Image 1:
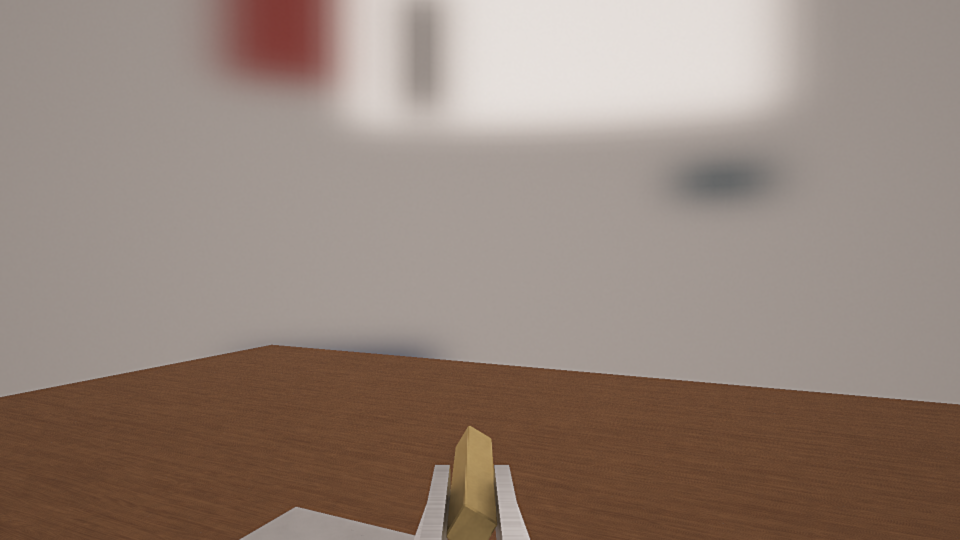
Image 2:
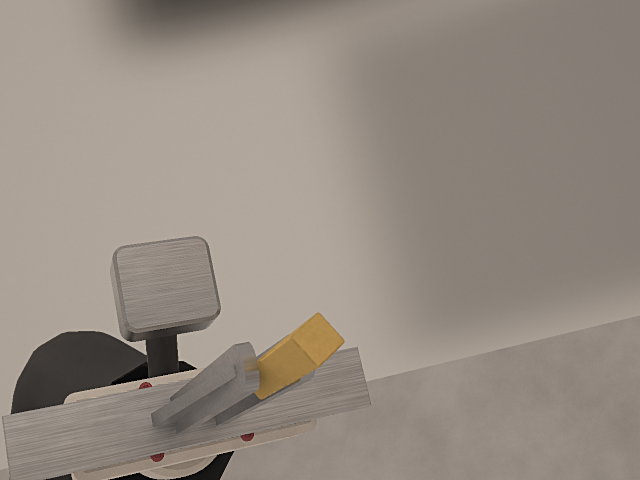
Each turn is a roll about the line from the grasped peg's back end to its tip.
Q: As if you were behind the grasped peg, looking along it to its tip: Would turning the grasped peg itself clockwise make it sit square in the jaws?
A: no
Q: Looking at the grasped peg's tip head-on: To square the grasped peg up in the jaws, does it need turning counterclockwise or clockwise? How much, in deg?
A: 31 degrees clockwise
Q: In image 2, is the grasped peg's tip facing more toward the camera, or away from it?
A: toward
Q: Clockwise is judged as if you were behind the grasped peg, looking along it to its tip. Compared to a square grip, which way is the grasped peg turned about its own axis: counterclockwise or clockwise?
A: clockwise
